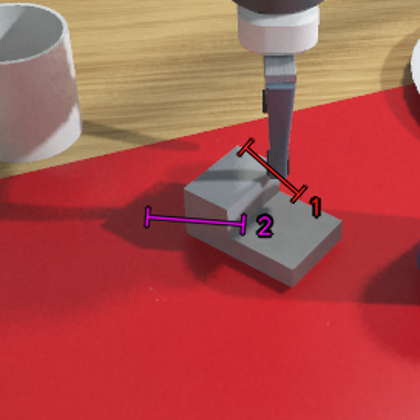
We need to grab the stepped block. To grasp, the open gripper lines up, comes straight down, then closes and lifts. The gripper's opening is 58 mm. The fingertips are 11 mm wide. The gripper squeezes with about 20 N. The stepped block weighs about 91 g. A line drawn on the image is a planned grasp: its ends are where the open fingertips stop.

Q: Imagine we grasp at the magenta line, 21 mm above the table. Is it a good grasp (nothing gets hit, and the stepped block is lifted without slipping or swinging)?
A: No.
